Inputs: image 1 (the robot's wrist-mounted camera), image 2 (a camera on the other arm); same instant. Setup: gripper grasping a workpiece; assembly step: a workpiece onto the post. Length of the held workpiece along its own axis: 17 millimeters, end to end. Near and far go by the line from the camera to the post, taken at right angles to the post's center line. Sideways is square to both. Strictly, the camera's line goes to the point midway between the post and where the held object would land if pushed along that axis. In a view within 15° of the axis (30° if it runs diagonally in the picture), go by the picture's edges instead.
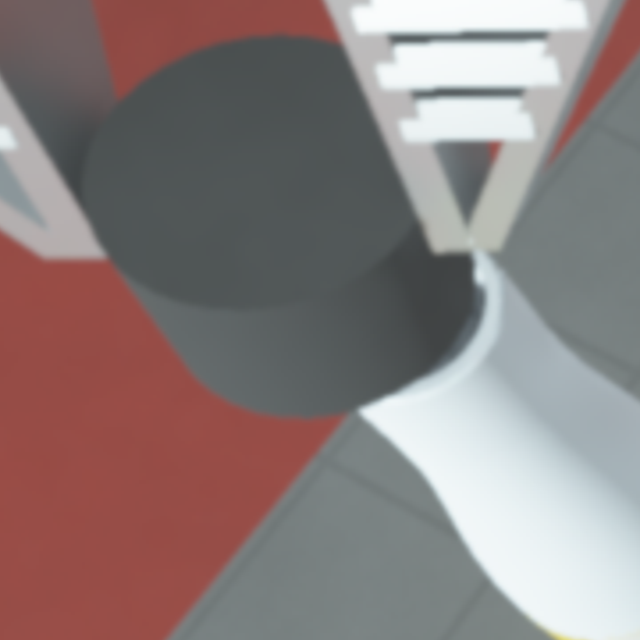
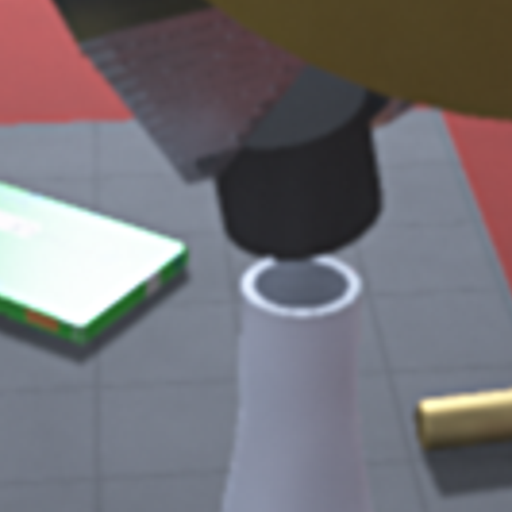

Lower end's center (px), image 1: (326, 289)
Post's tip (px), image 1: (406, 313)
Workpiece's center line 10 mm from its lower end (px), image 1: (291, 222)
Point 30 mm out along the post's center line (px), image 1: (209, 103)
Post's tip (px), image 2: (301, 283)
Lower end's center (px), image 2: (303, 211)
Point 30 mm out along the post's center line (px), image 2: (304, 69)
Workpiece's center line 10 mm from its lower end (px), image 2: (291, 147)
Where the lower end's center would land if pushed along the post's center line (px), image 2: (302, 272)
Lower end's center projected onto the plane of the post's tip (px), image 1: (378, 340)
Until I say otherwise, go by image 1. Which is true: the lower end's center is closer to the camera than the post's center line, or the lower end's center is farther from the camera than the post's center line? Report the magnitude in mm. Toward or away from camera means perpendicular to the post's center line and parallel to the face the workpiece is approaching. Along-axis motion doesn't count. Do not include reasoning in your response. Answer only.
0.3 mm closer
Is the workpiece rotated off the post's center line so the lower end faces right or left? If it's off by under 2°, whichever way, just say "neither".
Left
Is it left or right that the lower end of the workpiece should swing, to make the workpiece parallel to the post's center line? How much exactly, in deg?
9° right
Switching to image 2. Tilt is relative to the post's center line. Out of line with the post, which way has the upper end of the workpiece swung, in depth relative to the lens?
Toward the lens
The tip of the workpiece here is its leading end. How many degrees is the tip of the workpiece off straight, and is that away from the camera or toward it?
8°, away from the camera
